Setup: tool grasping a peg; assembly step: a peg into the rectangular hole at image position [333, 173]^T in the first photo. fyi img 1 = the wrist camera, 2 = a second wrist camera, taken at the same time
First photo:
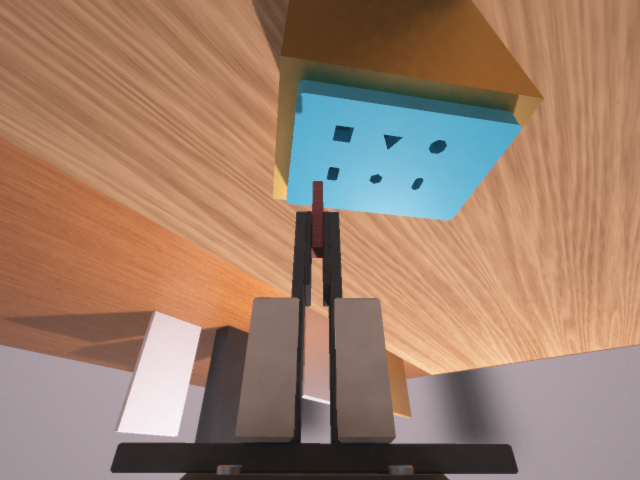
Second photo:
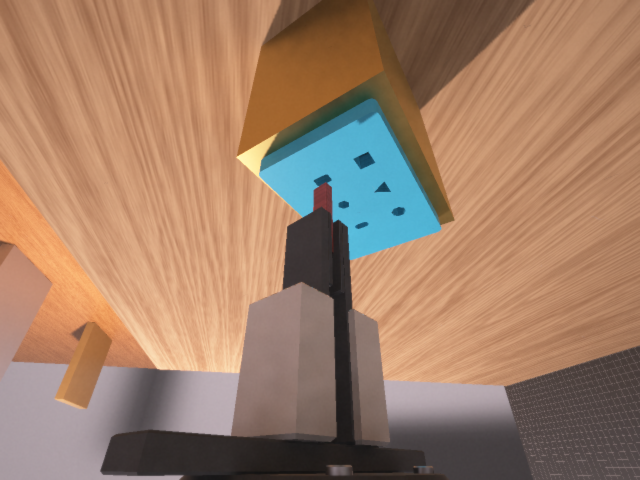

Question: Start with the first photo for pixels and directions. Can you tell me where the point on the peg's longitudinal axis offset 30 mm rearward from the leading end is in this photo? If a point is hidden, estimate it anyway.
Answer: (317, 246)
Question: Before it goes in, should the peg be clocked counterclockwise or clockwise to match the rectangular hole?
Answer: clockwise
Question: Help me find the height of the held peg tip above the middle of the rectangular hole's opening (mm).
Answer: 14.5 mm
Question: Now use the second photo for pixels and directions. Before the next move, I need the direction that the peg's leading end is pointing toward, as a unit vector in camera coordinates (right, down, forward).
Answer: [0.00, -0.81, 0.58]
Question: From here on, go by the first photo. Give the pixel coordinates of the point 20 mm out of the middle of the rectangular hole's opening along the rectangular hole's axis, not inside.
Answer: (334, 206)
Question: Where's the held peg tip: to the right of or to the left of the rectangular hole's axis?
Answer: Left
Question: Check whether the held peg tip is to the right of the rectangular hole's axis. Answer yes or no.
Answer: No
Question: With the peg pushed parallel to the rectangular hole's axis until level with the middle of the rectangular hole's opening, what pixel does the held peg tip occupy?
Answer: (318, 164)
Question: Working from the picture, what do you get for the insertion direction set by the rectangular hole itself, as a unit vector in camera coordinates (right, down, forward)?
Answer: [0.00, -0.81, 0.58]
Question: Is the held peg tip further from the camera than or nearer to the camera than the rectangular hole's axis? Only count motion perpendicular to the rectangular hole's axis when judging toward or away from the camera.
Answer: Nearer
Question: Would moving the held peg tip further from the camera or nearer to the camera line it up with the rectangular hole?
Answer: Further
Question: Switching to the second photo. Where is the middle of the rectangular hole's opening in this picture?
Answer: (322, 180)
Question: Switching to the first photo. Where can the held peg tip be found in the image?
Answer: (317, 187)
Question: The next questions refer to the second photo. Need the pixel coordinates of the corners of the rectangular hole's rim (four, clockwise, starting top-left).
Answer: (312, 180), (327, 173), (332, 180), (318, 186)
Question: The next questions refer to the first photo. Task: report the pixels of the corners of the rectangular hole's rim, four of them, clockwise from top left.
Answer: (329, 166), (340, 168), (336, 180), (326, 179)
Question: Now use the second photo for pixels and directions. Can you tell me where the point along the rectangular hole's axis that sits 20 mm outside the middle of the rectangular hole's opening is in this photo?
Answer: (323, 212)
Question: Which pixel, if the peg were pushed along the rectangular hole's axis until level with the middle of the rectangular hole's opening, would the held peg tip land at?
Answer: (322, 165)
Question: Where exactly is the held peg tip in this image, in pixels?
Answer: (322, 188)
